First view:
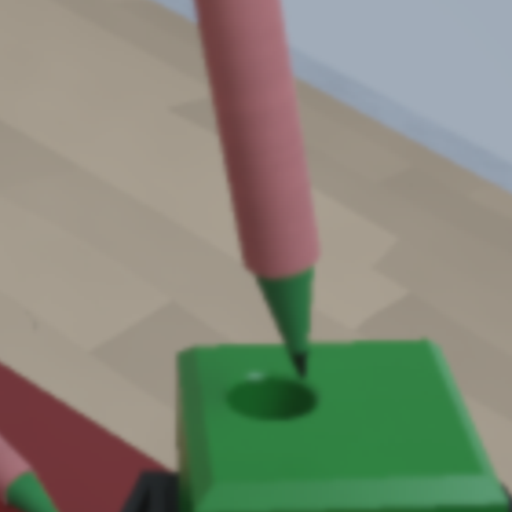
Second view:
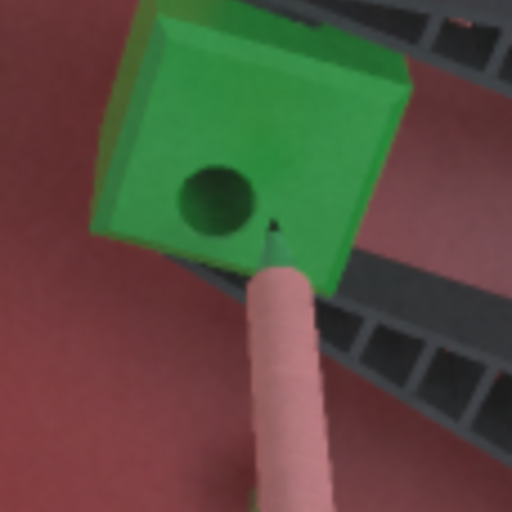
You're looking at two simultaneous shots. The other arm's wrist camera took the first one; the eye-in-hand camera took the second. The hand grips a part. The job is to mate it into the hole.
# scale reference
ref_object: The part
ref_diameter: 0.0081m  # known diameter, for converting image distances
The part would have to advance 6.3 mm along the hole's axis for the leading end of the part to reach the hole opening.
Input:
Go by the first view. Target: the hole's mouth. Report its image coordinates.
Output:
(271,395)
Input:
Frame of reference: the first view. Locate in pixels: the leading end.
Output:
(302,376)
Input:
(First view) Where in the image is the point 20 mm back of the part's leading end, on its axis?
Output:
(274,214)
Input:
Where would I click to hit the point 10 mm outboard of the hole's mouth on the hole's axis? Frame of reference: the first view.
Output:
(273,317)
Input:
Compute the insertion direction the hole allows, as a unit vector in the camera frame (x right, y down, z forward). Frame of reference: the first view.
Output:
[0.00, 0.90, 0.44]
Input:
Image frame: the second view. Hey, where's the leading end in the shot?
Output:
(273,221)
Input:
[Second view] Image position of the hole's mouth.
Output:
(216,203)
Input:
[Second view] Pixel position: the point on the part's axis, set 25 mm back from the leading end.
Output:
(283,342)
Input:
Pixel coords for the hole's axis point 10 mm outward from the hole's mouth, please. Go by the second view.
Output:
(217,235)
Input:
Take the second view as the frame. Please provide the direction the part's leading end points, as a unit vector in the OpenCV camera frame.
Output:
[-0.02, -0.65, 0.76]
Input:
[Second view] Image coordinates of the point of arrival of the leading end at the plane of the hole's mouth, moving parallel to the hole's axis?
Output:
(271,201)
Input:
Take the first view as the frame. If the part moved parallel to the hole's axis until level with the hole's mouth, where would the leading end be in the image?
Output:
(300,426)
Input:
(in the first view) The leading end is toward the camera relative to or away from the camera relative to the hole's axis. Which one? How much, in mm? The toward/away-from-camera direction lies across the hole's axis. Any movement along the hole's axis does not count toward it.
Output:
7 mm toward
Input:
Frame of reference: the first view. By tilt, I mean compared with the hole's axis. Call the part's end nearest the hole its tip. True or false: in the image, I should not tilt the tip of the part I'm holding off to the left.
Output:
False
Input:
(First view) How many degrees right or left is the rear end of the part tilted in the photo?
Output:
10.0° left.
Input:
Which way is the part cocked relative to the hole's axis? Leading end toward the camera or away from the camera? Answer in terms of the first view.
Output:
Away
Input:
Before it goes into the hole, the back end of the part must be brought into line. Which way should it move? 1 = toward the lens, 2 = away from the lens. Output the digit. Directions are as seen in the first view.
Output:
2
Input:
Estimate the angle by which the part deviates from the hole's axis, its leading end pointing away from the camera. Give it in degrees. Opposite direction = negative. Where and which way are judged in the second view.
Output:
-11.5
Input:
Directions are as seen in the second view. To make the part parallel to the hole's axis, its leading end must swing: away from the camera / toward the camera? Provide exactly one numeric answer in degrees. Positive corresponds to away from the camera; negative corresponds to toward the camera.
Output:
11.5
